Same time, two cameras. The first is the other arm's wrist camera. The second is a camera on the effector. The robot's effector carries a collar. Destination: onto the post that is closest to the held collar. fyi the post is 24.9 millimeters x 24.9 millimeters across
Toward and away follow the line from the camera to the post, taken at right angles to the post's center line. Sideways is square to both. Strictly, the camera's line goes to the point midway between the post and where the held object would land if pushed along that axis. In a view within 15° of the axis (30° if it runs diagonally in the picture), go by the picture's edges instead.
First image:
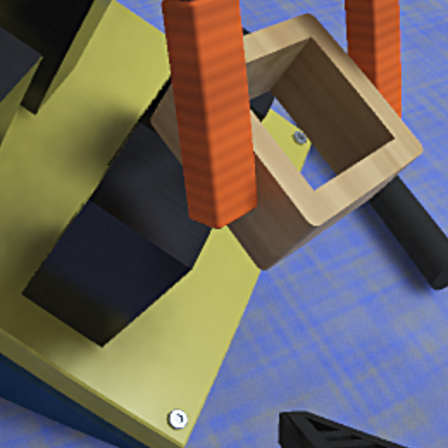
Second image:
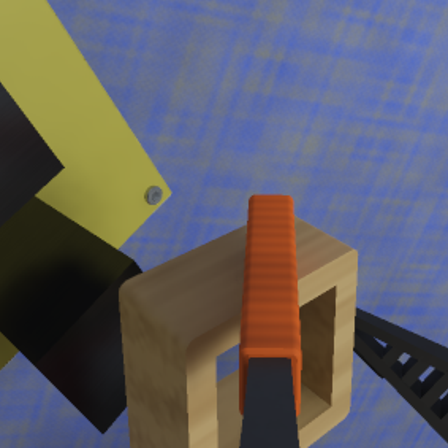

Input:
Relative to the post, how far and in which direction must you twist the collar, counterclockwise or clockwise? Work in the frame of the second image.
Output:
Twist it 27° counterclockwise.

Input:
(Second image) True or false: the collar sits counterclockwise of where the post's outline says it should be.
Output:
False.

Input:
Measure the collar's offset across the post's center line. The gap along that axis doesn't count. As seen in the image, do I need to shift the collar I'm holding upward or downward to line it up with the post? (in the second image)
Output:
downward

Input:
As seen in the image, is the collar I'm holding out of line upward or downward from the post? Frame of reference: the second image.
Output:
upward

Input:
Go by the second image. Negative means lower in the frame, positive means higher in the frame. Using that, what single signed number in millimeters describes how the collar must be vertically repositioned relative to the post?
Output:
-12.4 mm

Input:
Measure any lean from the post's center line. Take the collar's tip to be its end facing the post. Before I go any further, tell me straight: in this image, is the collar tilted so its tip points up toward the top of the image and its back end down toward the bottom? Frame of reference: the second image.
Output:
Yes
